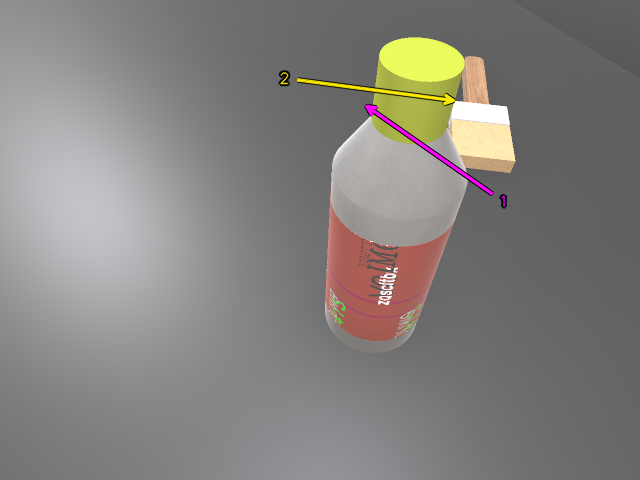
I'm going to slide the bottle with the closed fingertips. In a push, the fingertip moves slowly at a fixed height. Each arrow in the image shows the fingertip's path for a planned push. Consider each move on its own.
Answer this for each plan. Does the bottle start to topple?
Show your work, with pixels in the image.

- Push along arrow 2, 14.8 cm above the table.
Center of mass: [385, 239]
Path: [298, 79] to [453, 100]
The push is 14.8 cm up, and the edge of the base is 2.8 cm past the center of mass.
Tipping takes table friction over about 0.2, and most tables have more.
Answer: Yes

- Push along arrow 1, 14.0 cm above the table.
Center of mass: [385, 239]
Path: [491, 193] to [367, 106]
The push is 14.0 cm up, and the edge of the base is 2.8 cm past the center of mass.
Tipping takes table friction over about 0.2, and most tables have more.
Answer: Yes
